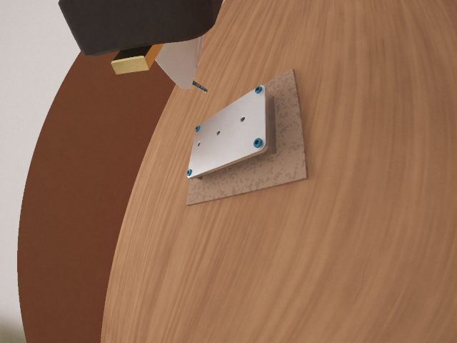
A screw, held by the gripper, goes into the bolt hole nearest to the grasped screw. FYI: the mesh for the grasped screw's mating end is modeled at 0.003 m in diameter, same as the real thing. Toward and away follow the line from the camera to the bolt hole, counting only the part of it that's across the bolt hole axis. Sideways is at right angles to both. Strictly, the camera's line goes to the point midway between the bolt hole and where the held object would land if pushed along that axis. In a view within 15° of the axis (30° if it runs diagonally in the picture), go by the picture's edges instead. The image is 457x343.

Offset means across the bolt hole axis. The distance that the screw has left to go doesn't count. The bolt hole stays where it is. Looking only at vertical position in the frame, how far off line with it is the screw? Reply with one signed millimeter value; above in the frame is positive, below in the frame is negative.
+3 mm

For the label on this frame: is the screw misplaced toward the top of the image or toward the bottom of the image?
Top

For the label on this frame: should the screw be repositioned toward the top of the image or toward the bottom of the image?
Bottom
